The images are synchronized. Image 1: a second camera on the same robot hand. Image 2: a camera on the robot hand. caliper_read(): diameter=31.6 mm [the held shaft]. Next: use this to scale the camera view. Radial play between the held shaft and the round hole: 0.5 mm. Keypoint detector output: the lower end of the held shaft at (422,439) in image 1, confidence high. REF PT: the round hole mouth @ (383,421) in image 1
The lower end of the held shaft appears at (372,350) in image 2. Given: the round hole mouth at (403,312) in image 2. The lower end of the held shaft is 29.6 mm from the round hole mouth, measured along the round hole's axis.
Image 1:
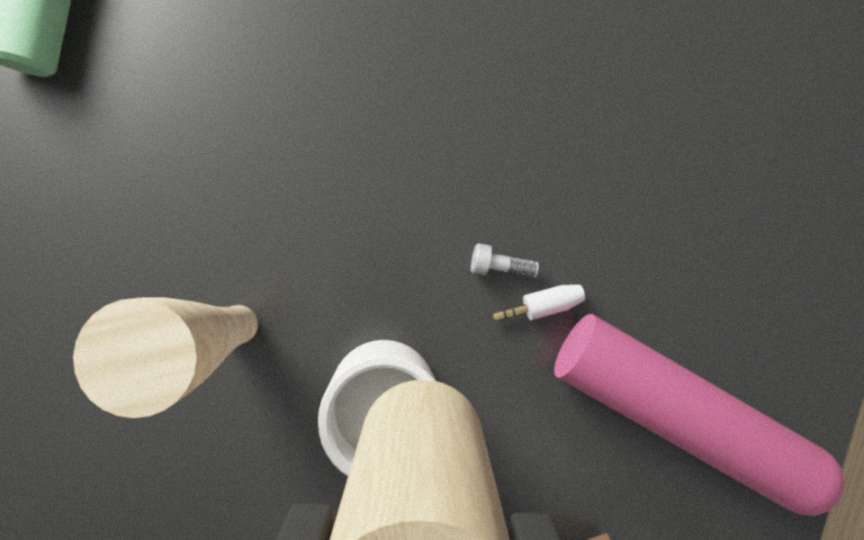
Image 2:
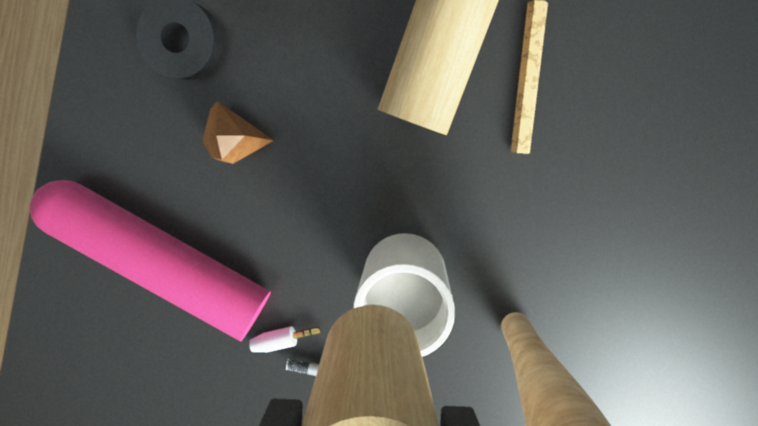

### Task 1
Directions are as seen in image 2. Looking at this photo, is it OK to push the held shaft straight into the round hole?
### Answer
No. Tilt the held shaft's rear end 3° left and 6° farther from the camera, pivoting on its tip. Shift the held shaft 9.9 mm right and 2.5 mm closer to the camera. Then guide it straight in.
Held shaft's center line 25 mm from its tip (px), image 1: (421,478)
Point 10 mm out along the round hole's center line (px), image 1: (383,428)
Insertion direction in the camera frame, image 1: [-0.07, 0.01, 1.00]
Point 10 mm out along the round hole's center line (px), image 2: (403,323)
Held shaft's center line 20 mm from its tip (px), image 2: (371,374)
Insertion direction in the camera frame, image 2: [0.06, -0.19, 0.98]
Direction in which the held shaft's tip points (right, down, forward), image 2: [-0.01, -0.09, 1.00]
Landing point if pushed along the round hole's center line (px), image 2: (377,316)
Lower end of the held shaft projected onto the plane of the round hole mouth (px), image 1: (416,415)

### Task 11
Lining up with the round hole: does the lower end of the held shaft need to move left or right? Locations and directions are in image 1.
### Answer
Left
